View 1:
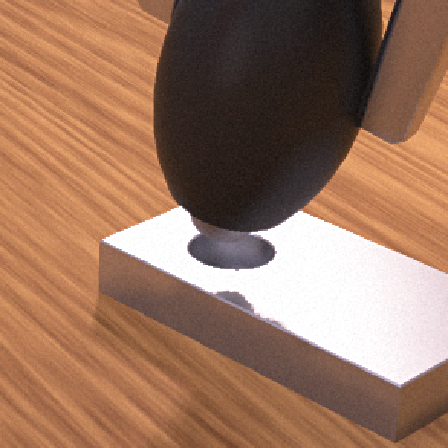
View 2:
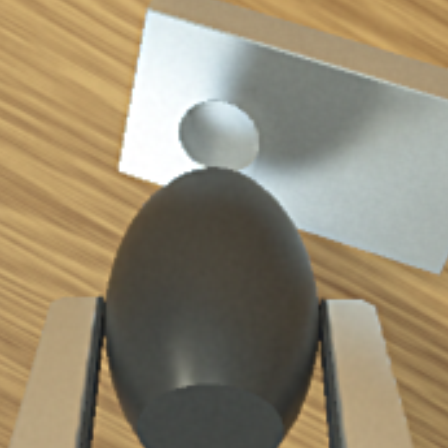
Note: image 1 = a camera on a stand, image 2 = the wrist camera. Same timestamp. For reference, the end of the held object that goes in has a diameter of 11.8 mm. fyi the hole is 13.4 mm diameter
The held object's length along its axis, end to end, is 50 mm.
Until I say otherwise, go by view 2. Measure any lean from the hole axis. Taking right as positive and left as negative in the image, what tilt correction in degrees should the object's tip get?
15°
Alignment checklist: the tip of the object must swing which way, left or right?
right
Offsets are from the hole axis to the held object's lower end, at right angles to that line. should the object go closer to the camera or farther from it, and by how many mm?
closer to the camera, 5.1 mm
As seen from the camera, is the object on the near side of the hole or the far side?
far
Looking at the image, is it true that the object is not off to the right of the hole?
No
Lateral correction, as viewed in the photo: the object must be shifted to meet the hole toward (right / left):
Left
